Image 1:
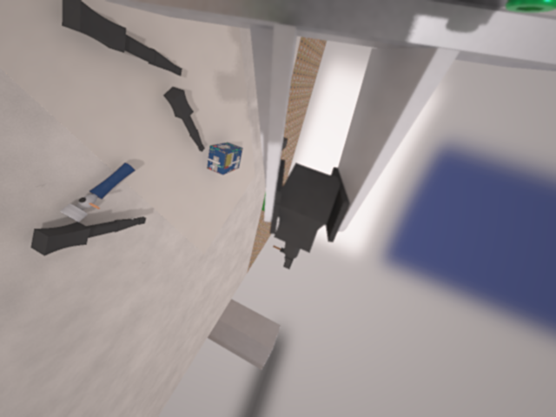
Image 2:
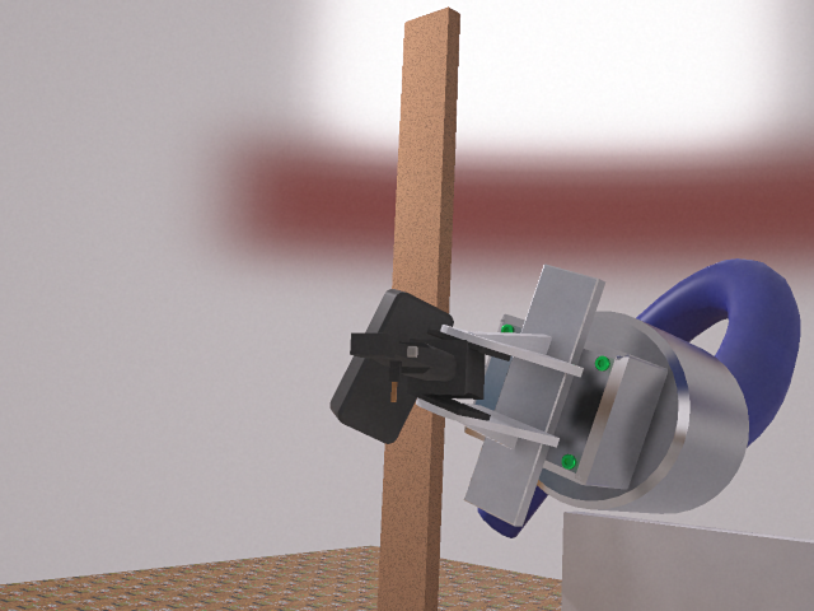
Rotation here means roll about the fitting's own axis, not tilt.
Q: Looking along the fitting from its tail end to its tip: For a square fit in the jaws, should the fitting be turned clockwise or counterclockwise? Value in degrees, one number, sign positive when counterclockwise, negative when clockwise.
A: 18
